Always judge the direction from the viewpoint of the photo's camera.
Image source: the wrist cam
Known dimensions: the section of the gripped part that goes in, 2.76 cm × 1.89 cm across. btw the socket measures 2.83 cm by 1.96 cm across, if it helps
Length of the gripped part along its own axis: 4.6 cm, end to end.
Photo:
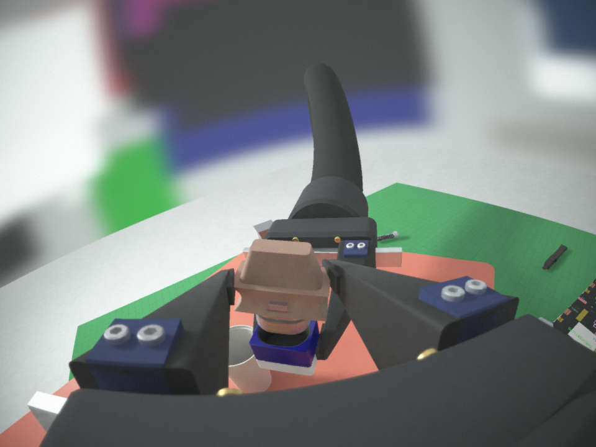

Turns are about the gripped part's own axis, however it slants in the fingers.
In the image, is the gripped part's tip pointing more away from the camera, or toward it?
Away
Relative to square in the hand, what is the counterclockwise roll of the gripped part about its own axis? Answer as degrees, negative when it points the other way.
-18
